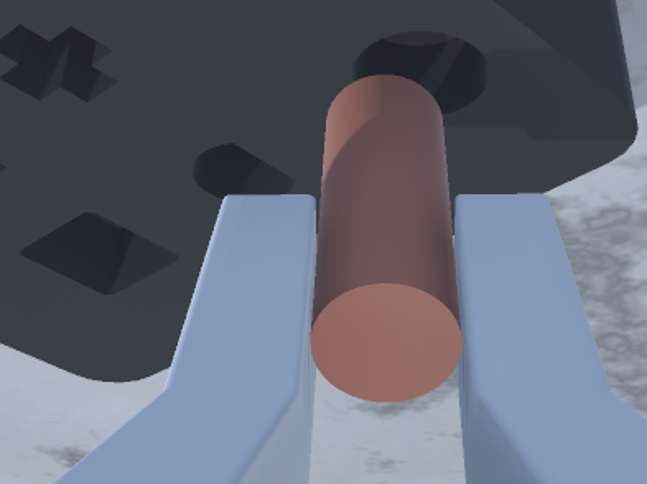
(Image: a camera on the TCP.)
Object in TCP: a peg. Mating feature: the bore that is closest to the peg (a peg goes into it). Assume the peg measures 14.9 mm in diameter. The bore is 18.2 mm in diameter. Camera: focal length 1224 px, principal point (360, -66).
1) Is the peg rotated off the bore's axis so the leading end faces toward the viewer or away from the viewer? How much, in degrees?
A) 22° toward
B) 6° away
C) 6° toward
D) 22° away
D

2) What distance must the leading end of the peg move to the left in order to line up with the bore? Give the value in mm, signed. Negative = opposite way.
-4.7

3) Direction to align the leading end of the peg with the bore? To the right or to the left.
Right

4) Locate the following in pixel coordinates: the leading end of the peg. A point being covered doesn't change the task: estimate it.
(384, 125)

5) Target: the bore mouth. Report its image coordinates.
(420, 75)

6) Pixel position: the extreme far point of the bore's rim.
(420, 117)

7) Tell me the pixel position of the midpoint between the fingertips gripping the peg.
(385, 262)

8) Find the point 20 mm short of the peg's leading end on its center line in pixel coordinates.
(385, 221)

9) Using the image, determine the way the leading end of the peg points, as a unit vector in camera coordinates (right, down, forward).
[0.01, -0.40, 0.92]

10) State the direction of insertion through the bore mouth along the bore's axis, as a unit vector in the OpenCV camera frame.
[0.02, -0.71, 0.71]

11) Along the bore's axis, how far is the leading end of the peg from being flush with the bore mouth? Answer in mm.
7.8 mm

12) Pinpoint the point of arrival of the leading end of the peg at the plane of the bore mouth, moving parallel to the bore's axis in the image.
(384, 77)

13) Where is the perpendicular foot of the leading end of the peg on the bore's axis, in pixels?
(421, 123)
